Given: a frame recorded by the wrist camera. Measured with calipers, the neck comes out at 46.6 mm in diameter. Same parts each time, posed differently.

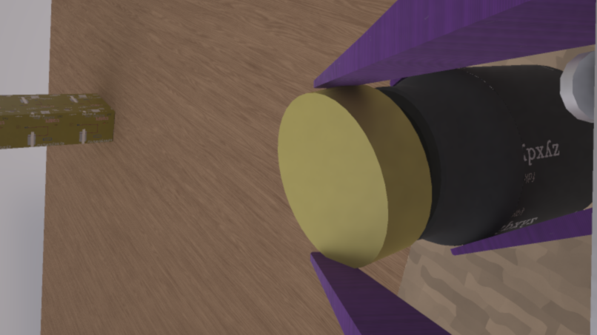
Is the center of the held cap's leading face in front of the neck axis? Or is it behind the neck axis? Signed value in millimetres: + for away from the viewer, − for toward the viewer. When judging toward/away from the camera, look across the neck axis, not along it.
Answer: 0.0
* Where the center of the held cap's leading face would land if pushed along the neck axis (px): [383, 164]
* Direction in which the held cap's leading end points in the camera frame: [0.86, -0.21, 0.47]

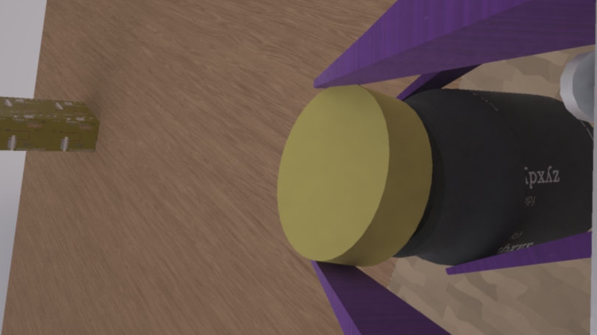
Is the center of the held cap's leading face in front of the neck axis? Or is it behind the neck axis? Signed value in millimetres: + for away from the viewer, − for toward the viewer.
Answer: 0.0
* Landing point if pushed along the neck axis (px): [385, 178]
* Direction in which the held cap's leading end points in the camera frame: [0.85, 0.24, 0.47]

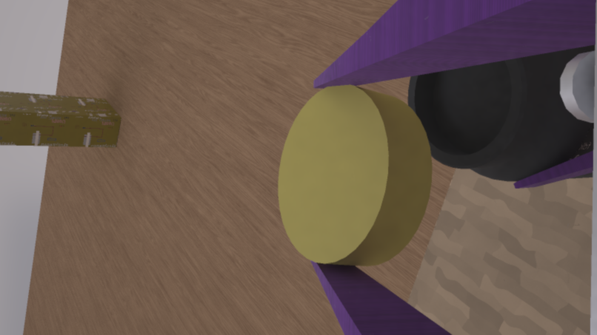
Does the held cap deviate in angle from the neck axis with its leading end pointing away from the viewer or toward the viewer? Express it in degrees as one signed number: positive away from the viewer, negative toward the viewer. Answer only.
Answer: 1
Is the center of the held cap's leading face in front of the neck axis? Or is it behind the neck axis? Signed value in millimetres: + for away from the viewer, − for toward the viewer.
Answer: 4.1
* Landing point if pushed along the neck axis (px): [447, 174]
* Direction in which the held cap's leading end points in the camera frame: [0.86, 0.18, 0.48]

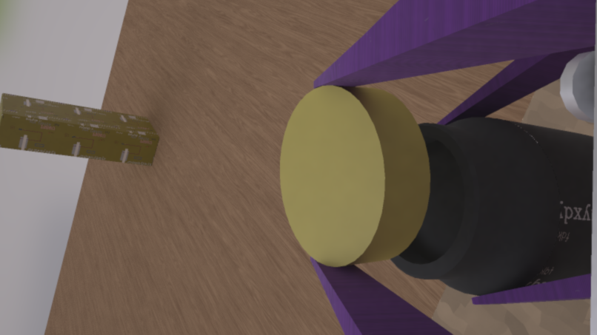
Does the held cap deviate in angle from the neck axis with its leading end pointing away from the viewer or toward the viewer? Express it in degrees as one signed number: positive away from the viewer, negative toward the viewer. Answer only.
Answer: 4
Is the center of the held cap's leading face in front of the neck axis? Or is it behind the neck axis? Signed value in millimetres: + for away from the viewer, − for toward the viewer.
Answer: 1.6
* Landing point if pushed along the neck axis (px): [415, 178]
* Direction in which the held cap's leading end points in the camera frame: [0.88, 0.02, 0.48]

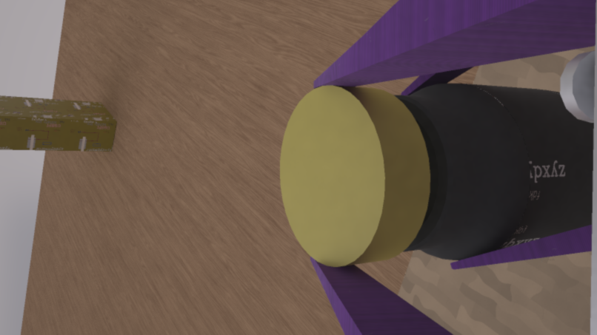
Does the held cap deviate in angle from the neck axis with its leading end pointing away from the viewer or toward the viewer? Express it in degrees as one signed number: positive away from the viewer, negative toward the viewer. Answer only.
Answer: 0
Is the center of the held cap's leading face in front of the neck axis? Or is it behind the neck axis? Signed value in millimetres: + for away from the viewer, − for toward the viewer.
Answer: 0.0
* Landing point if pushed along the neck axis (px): [389, 172]
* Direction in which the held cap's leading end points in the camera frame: [0.88, 0.02, 0.48]

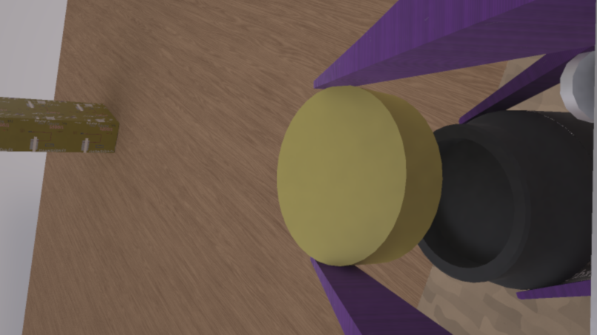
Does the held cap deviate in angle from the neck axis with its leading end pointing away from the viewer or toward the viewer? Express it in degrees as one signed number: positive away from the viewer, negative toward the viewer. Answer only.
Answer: 9
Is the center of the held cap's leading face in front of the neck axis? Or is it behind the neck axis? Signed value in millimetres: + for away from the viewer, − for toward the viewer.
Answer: 10.5
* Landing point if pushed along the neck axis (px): [428, 174]
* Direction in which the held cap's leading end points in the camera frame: [0.79, 0.12, 0.60]

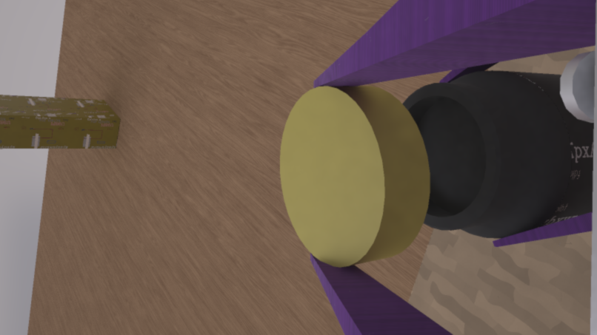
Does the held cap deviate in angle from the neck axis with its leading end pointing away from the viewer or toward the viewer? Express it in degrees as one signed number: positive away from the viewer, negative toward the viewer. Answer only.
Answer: 0
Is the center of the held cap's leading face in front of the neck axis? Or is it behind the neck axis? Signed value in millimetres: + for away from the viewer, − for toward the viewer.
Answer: 0.4
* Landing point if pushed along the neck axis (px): [435, 167]
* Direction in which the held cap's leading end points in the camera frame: [0.88, -0.04, 0.47]

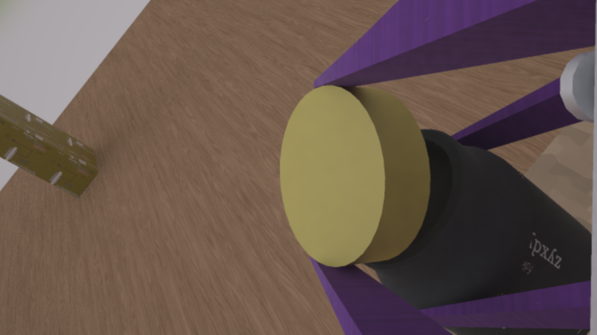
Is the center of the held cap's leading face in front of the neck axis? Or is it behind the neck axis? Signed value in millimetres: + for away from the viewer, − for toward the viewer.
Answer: 0.2
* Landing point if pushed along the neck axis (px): [397, 194]
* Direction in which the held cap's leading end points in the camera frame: [0.88, 0.02, 0.48]
